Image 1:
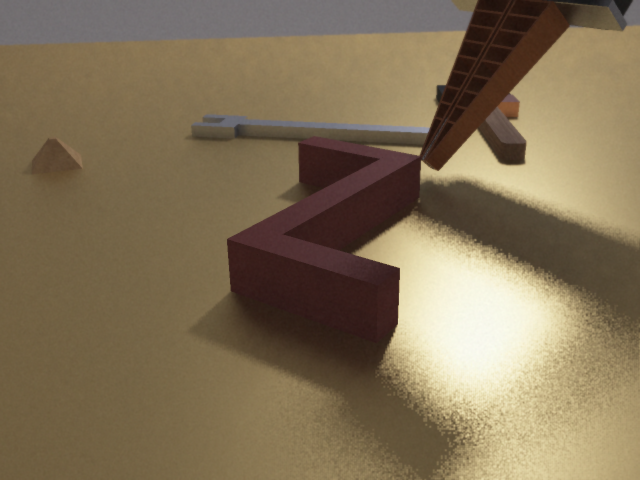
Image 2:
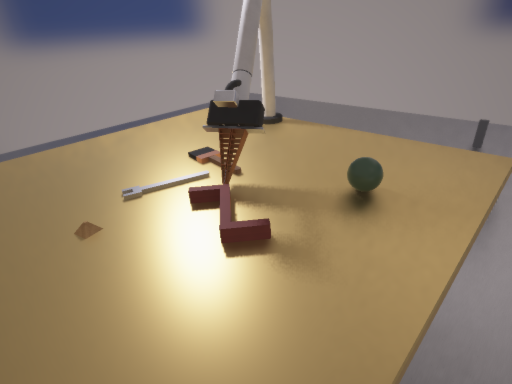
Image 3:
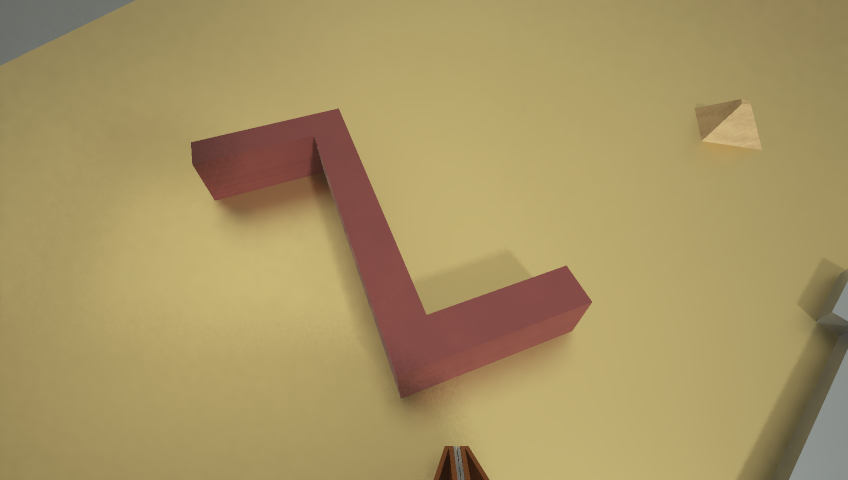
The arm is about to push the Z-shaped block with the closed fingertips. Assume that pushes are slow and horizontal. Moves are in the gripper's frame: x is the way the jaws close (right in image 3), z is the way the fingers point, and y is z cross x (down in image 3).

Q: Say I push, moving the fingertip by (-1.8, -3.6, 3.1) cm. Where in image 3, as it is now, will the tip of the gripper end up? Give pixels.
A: (407, 333)

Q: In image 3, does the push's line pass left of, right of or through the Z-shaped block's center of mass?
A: Through it

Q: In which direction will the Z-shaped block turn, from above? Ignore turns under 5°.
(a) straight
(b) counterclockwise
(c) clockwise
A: a

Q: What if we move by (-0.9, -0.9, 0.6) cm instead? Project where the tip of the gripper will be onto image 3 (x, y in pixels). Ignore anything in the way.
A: (430, 430)
